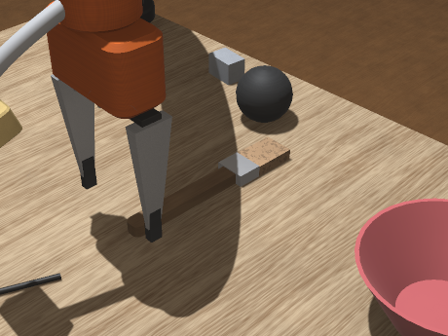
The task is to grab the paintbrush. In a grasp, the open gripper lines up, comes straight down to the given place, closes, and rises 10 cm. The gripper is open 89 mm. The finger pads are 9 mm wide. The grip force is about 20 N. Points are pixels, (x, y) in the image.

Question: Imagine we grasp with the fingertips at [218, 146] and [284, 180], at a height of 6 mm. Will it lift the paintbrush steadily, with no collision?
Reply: Yes.
